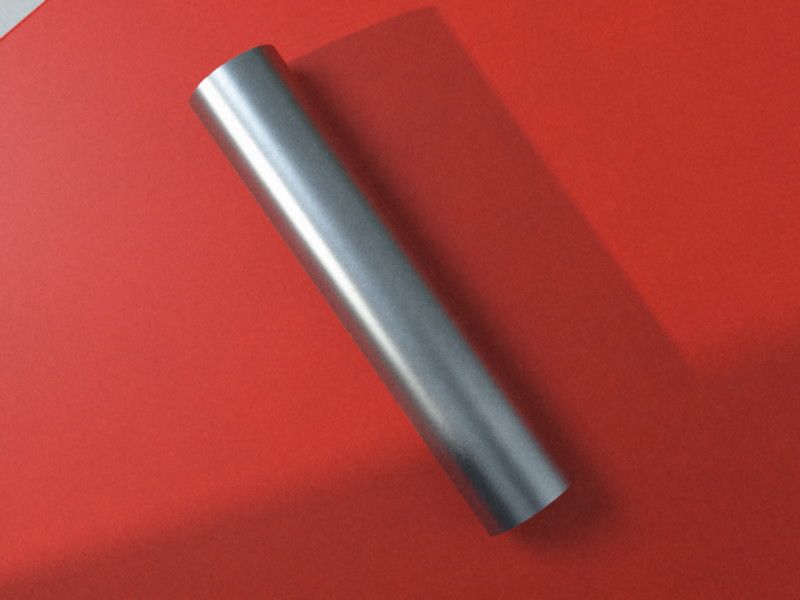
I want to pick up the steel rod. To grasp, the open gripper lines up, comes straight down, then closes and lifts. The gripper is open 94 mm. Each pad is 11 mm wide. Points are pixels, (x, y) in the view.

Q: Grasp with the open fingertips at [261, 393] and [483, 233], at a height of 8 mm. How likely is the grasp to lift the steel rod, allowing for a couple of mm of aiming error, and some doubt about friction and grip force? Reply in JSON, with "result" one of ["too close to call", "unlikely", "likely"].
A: {"result": "likely"}
